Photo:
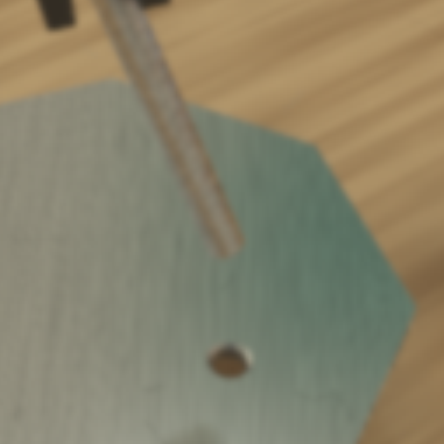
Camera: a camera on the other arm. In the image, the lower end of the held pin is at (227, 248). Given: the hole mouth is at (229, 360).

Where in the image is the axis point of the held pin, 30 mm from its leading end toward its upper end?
(145, 65)
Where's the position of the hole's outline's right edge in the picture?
(248, 362)
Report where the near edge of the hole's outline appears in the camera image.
(227, 375)
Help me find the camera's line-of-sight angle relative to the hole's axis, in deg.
38.4 degrees
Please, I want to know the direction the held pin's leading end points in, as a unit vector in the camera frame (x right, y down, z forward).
[0.37, 0.66, 0.66]
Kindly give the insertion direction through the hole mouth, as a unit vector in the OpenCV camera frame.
[0.00, 0.62, 0.78]
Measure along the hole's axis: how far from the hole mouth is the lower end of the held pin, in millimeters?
24.5 mm
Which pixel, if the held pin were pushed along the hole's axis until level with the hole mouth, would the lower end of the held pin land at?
(214, 367)
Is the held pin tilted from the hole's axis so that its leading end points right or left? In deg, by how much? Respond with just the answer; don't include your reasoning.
right, 22.6 degrees
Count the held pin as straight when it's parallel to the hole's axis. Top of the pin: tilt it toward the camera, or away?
Toward
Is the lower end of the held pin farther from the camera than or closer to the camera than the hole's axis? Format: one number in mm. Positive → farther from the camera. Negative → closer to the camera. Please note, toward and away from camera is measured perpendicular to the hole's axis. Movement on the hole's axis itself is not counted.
-1.5
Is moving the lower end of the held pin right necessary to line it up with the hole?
yes
